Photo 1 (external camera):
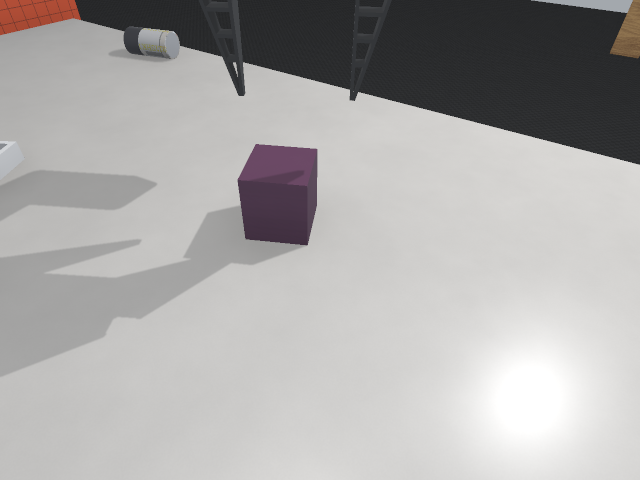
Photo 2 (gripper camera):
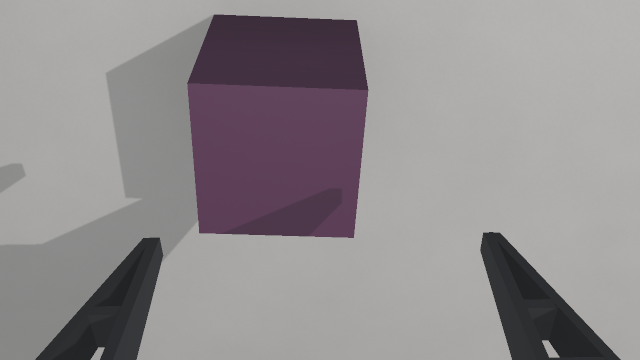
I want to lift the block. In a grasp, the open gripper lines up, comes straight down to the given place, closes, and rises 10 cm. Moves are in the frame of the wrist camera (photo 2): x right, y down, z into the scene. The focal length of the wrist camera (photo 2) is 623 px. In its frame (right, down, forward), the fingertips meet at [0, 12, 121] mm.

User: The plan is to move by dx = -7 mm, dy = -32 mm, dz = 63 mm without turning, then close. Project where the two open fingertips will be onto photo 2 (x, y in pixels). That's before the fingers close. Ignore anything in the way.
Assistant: [191, 113] and [401, 110]

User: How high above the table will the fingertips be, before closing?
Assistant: 18 mm

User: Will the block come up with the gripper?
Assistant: Yes.
